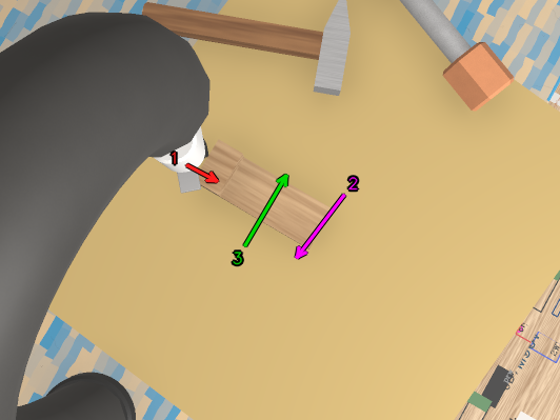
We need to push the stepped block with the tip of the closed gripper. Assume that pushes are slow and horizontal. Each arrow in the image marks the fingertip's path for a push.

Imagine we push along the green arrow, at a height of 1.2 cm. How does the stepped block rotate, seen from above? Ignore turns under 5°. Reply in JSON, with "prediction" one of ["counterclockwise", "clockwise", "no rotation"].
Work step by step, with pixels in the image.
The push goes from [245, 245] to [286, 176].
In the image, it goes mostly up.
The center of mass is at [252, 189].
The push's line passes right of the center of mass.
Pushing up, right of the center of mass, turns it counterclockwise.
Answer: {"prediction": "counterclockwise"}
